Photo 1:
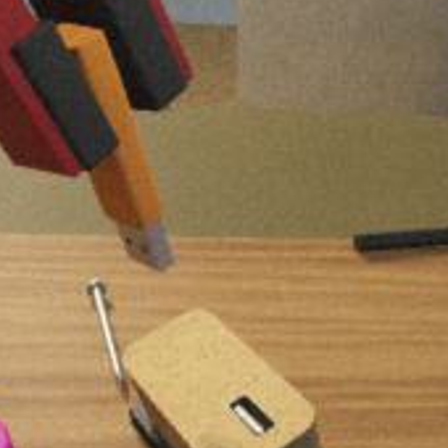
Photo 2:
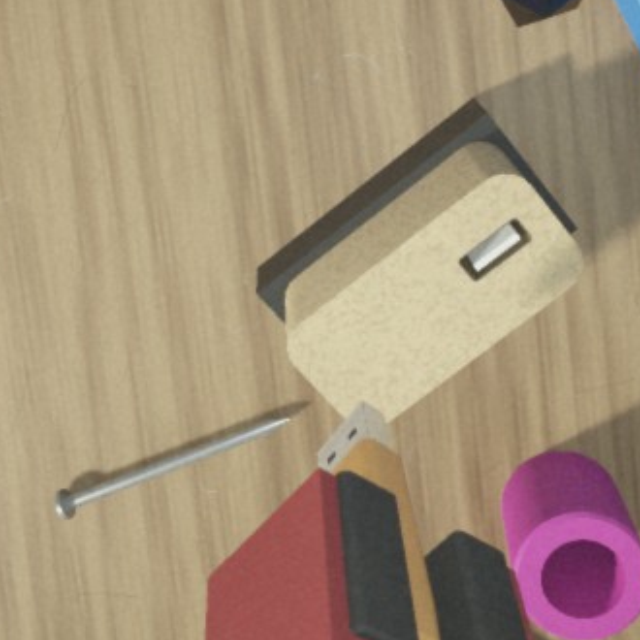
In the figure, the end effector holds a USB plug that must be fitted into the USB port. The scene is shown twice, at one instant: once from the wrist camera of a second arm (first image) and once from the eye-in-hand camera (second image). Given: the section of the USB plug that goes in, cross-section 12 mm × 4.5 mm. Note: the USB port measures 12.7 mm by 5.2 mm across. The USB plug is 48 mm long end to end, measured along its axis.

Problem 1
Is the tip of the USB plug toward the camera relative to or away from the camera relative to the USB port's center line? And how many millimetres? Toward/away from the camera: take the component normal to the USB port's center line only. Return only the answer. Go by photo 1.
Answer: Away, 33 mm
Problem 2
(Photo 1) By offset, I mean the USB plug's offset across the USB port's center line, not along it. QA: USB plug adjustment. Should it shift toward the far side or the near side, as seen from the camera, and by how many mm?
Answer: Near side, 33 mm
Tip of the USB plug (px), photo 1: [151, 260]
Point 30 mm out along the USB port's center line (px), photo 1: [220, 313]
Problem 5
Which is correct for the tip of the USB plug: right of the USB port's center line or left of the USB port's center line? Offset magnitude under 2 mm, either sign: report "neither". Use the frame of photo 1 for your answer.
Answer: Left
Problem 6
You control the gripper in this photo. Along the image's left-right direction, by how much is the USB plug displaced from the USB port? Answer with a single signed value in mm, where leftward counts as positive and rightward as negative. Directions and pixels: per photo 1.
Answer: +10 mm
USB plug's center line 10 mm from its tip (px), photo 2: [355, 469]
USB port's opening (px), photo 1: [251, 414]
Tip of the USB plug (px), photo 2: [350, 432]
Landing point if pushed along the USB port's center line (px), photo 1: [180, 336]
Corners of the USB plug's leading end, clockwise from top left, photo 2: [362, 398], [384, 413], [338, 466], [316, 452]
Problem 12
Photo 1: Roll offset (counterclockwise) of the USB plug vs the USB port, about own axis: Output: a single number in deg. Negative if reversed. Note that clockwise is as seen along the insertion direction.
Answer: 13
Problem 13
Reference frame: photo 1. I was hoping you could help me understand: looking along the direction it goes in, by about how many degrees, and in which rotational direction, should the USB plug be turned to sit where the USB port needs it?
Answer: 13° clockwise
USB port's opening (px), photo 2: [494, 250]
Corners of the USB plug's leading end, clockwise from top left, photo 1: [128, 257], [142, 247], [175, 263], [161, 274]
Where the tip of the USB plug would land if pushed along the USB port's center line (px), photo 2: [340, 360]
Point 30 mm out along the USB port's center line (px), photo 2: [540, 324]
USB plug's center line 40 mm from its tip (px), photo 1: [85, 83]
